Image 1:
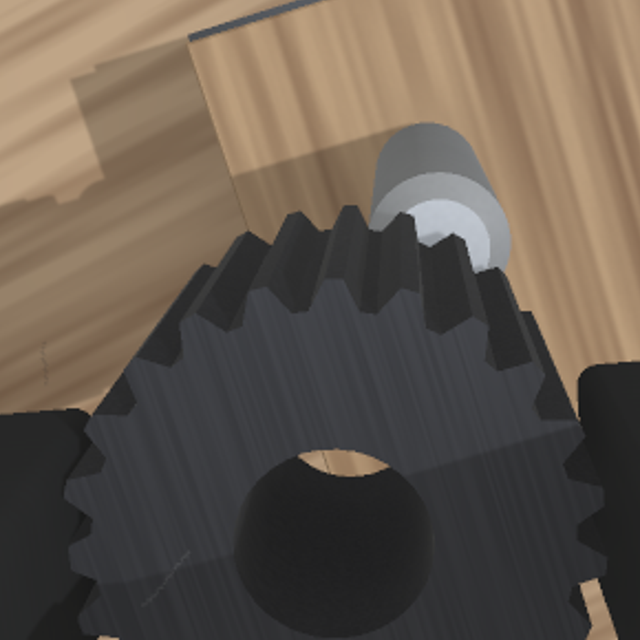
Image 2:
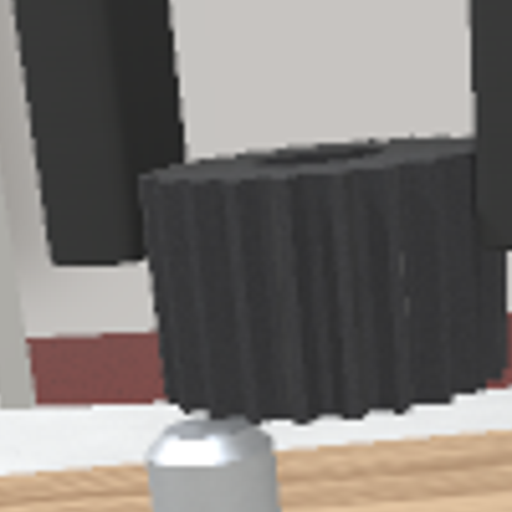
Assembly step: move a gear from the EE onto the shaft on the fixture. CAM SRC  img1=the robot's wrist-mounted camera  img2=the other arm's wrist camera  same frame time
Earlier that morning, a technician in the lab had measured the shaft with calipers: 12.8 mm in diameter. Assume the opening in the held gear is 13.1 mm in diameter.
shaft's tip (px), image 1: [439, 249]
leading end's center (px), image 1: [350, 405]
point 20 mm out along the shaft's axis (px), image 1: [452, 325]
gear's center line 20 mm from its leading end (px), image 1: [335, 528]
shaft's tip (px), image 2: [207, 427]
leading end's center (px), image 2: [335, 377]
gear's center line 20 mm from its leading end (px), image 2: [319, 178]
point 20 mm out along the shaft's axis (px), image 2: [184, 221]
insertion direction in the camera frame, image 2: [0.10, 0.93, 0.35]
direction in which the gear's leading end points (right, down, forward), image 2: [0.10, 0.93, 0.35]
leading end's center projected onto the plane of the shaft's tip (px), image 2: [336, 394]
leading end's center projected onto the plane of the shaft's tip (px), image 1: [351, 396]

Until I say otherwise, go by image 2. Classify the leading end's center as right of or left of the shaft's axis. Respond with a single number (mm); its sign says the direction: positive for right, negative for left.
13

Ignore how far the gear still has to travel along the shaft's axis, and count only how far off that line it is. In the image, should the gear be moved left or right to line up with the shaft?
Left

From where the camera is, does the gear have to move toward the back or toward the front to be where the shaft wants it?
front
